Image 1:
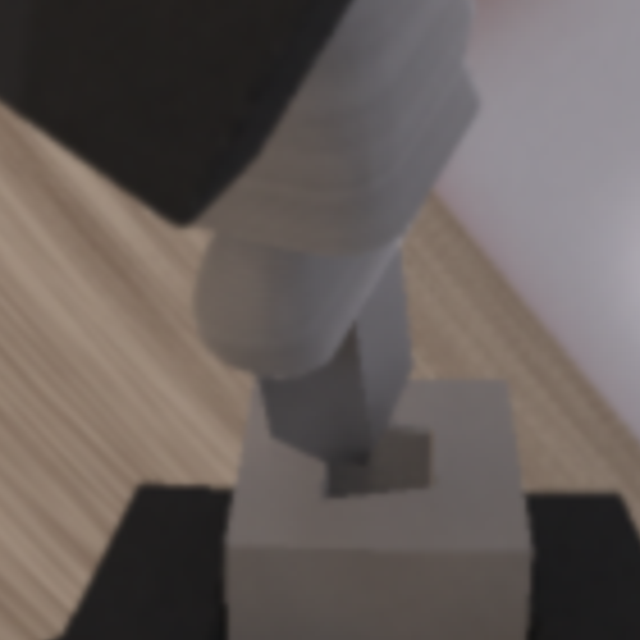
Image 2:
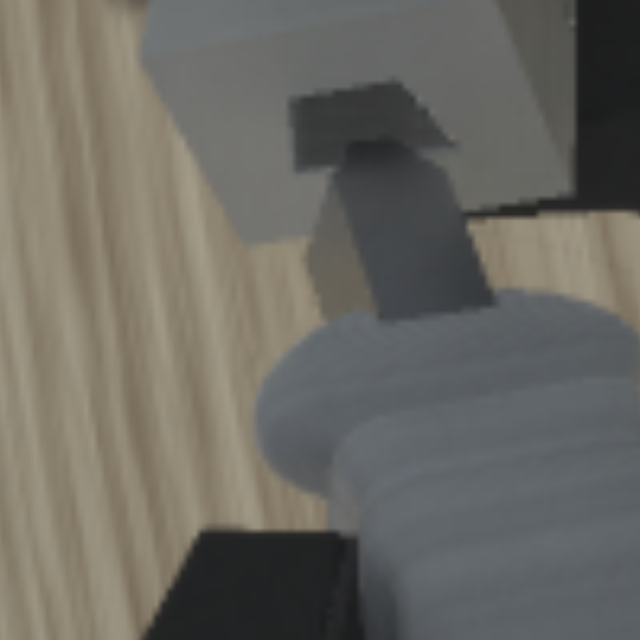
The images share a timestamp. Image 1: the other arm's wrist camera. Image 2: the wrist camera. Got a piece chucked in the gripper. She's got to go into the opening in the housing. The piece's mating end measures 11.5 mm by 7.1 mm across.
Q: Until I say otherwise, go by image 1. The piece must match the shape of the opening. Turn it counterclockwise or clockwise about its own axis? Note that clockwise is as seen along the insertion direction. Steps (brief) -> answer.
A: Across its tip, its midline runs from (337, 440) to (374, 450)
Matched to the opening, that would run from (336, 446) to (375, 444)
So it's rolled about 23° clockwise
Answer: counterclockwise
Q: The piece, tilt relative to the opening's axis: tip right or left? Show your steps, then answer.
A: Tip at (355, 445)
30 mm back along its center line: (309, 122)
If it were straight, that would be at (361, 59)
The difference has a component of 47.3 px left
At about 15.31 px/mm, that's 47.3 / 15.31 = 3.1 mm
Its back end leans asin(3.1 / 30) = 6° that way, so its tip points right
Answer: right
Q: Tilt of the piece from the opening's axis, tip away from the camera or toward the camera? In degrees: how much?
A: 18 degrees away
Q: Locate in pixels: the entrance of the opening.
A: (379, 456)
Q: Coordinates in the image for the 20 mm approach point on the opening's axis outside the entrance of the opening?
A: (384, 209)
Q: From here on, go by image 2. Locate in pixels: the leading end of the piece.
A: (366, 154)
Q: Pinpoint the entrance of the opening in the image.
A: (360, 128)
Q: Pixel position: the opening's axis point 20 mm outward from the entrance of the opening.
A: (337, 356)
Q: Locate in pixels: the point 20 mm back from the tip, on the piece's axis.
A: (445, 375)
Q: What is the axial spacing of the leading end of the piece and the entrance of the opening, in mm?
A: 0.9
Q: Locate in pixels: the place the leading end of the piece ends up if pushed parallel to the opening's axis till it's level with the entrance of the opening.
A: (367, 145)
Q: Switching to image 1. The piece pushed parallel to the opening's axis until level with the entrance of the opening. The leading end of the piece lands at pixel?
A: (355, 455)
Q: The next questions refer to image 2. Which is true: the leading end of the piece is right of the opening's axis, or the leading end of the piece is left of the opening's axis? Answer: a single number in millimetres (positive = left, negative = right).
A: -0.7
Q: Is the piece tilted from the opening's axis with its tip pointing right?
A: no
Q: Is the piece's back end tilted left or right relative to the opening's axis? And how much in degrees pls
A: 18 degrees right
